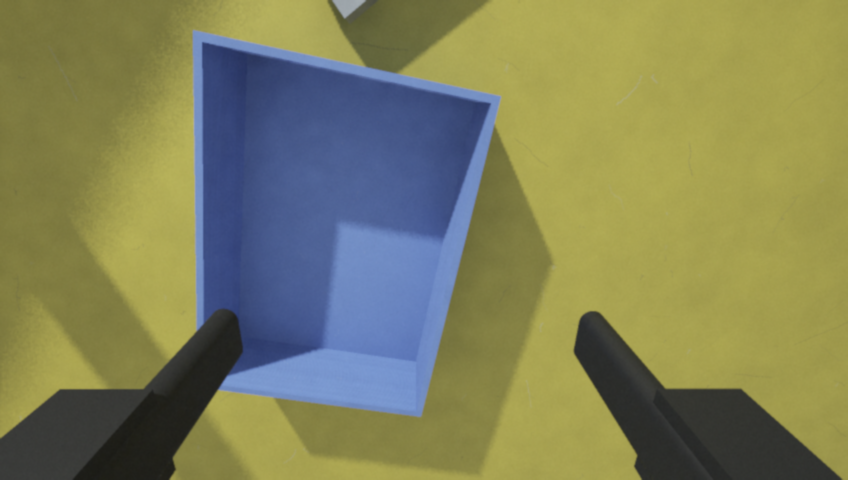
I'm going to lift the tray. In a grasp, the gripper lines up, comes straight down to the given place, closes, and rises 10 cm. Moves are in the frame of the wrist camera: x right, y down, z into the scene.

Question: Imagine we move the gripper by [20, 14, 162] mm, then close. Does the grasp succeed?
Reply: Yes

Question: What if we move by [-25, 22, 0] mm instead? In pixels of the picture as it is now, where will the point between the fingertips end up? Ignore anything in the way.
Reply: [322, 408]

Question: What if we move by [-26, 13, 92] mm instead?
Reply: [367, 314]

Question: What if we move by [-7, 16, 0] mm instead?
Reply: [386, 389]

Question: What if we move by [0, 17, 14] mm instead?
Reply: [412, 374]
